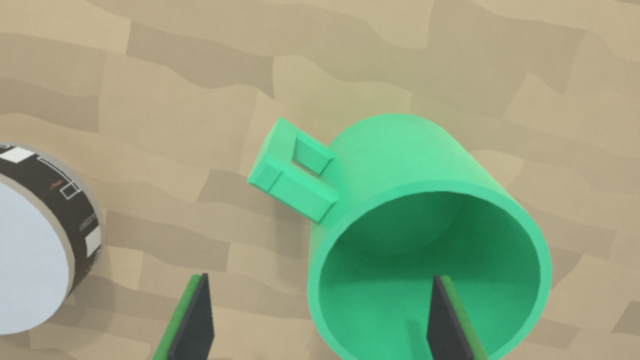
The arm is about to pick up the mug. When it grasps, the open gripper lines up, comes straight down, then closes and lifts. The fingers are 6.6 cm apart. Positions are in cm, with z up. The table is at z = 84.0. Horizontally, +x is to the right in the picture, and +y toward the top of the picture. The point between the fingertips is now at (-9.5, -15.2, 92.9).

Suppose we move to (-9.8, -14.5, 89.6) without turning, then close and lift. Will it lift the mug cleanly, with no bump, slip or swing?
Yes.

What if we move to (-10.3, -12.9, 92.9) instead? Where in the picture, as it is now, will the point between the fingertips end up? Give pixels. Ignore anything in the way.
(291, 239)

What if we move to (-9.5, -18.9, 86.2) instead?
(320, 277)

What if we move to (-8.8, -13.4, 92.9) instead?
(344, 255)

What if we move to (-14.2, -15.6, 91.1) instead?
(186, 278)

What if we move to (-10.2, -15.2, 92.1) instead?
(298, 289)

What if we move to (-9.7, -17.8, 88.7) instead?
(315, 290)

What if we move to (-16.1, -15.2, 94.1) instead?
(82, 332)

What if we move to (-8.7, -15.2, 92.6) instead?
(347, 298)
